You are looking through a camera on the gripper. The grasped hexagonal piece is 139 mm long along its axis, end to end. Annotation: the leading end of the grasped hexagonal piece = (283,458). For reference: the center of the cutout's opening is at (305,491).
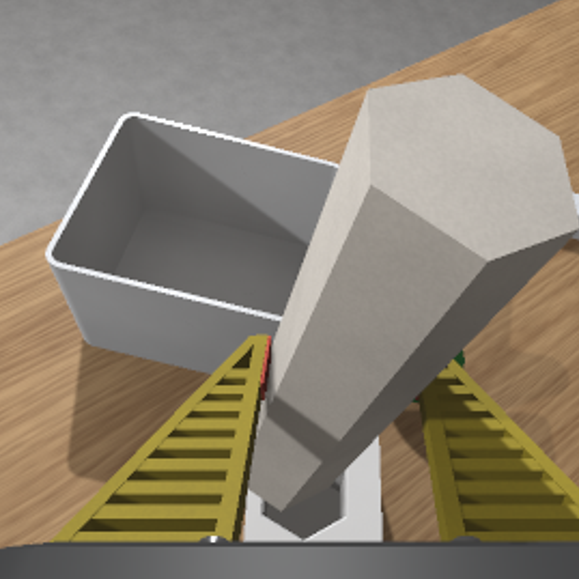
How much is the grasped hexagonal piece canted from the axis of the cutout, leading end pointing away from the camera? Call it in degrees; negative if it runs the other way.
0.6

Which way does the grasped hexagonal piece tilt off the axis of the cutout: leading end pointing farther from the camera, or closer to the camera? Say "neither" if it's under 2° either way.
neither

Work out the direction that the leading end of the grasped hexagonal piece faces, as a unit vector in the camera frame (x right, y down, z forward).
[-0.27, 0.44, 0.85]

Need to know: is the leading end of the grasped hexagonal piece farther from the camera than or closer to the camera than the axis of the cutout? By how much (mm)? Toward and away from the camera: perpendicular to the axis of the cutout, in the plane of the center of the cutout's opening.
0.2 mm farther

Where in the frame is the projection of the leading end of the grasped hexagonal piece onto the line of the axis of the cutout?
(307,459)

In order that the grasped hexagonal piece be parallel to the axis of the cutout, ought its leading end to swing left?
No

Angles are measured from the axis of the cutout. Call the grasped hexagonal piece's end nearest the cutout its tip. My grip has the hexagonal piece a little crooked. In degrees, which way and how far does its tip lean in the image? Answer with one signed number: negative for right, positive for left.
11.7°

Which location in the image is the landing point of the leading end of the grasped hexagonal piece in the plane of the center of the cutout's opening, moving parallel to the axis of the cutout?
(284,491)

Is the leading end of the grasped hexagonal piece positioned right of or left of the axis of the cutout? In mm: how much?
8.0 mm left

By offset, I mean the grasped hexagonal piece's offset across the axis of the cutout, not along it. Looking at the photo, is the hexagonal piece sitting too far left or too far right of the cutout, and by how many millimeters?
Too far left, 8.0 mm

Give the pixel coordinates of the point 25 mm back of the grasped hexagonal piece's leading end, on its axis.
(299,433)

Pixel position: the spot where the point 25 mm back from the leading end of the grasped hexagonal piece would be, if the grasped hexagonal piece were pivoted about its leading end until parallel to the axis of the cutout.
(282,432)

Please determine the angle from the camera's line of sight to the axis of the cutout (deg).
15.5
